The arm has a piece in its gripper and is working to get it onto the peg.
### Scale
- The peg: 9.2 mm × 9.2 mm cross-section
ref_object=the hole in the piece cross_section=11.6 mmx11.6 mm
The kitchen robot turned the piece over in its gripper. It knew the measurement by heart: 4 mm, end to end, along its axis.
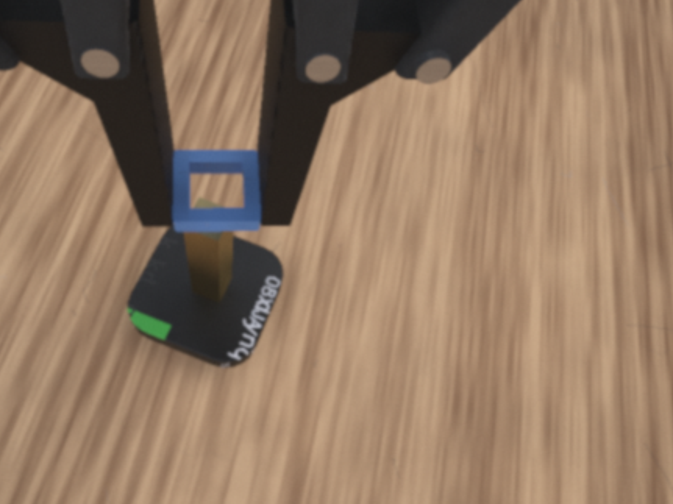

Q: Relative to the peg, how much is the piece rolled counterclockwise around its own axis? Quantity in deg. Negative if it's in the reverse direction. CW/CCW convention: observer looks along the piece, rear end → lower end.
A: 25
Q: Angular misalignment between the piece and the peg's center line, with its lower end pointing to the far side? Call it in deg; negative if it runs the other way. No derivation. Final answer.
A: 0
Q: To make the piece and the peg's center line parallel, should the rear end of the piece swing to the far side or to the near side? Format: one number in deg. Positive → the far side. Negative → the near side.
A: 0
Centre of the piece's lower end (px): [216, 195]
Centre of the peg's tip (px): [208, 218]
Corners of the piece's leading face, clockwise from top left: [175, 161], [256, 161], [260, 231], [174, 232]
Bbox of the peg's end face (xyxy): [182, 196, 234, 241]
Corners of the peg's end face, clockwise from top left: [199, 196], [234, 210], [218, 241], [182, 227]
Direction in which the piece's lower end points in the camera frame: [-0.09, 0.39, 0.92]
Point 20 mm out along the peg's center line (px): [206, 169]
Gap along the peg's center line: 11.2 mm
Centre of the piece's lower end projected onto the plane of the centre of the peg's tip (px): [217, 221]
